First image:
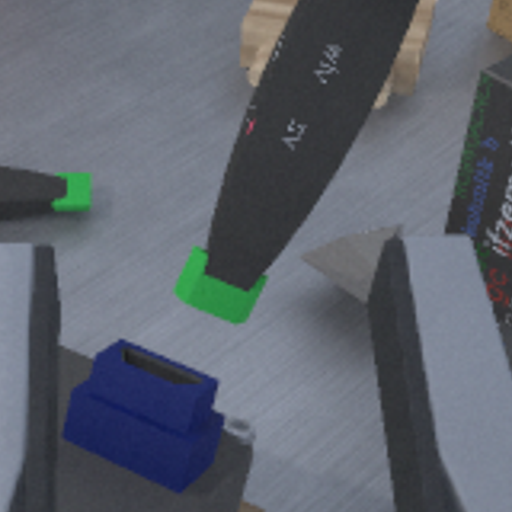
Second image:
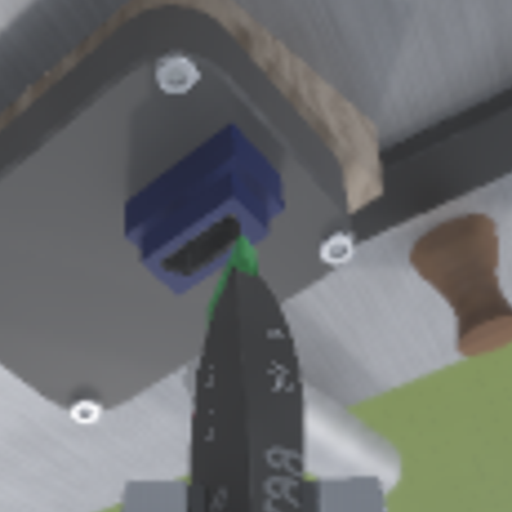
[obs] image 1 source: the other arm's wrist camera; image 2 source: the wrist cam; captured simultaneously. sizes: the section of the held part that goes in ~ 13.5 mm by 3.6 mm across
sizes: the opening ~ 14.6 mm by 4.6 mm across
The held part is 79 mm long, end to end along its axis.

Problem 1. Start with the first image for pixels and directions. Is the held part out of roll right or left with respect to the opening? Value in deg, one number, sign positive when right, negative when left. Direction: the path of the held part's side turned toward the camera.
28
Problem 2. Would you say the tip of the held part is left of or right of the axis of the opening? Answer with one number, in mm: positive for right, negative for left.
6.4
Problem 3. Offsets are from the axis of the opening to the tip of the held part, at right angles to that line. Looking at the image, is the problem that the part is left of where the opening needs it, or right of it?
It's right of it.
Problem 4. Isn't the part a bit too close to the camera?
Yes
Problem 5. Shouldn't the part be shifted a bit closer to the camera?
No
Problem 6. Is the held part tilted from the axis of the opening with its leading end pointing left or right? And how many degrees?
left, 12°
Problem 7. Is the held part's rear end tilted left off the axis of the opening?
no
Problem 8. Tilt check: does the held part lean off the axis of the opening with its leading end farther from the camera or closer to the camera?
closer
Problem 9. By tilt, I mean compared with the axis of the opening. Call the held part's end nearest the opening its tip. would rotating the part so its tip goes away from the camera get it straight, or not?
yes
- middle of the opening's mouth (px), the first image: [157, 367]
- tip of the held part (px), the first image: [209, 311]
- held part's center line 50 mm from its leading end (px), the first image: [345, 29]
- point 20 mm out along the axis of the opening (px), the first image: [182, 261]
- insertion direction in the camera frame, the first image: [-0.18, 0.91, 0.38]
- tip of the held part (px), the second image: [233, 274]
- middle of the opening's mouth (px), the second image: [204, 248]
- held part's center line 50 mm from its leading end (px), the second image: [246, 456]
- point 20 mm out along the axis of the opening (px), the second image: [207, 330]
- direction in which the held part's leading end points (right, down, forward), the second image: [0.04, -0.59, 0.80]
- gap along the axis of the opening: 13.0 mm
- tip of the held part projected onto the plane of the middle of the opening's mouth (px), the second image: [230, 223]
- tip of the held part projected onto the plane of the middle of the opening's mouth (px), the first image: [192, 379]
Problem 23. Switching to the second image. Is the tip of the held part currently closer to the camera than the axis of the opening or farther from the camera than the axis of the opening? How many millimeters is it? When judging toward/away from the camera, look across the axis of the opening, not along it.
closer, 4.7 mm
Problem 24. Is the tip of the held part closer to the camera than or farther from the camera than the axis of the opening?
closer
